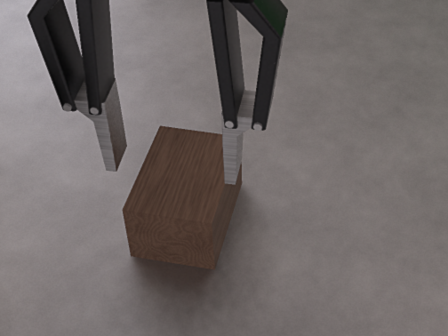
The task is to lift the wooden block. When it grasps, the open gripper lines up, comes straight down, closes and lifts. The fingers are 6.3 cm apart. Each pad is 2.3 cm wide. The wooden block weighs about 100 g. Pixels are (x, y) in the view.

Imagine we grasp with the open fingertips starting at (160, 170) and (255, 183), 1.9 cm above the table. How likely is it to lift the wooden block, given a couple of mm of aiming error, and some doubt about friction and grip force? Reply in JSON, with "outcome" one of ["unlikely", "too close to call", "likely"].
{"outcome": "unlikely"}
